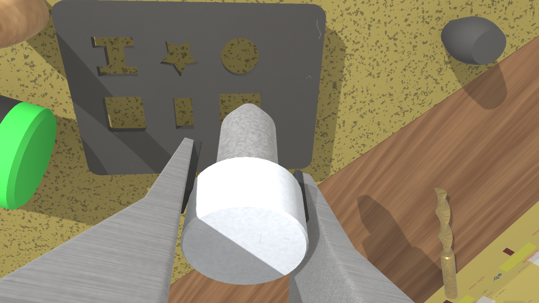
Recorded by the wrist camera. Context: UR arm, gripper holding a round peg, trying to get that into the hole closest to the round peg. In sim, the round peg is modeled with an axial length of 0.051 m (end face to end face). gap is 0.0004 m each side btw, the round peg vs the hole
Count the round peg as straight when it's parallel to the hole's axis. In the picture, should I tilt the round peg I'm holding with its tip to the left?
Yes
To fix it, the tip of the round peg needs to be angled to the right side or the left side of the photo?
It needs to be angled to the left side.
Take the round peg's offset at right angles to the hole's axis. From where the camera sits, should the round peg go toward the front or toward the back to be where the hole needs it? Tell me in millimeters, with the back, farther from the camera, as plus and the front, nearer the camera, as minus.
-2.3 mm
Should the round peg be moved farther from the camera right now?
No
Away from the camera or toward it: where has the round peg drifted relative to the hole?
Away from it
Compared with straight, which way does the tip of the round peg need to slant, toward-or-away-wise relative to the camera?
Away from the camera
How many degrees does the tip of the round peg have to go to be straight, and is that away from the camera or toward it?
8°, away from the camera
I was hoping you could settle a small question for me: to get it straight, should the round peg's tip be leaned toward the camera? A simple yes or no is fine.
No
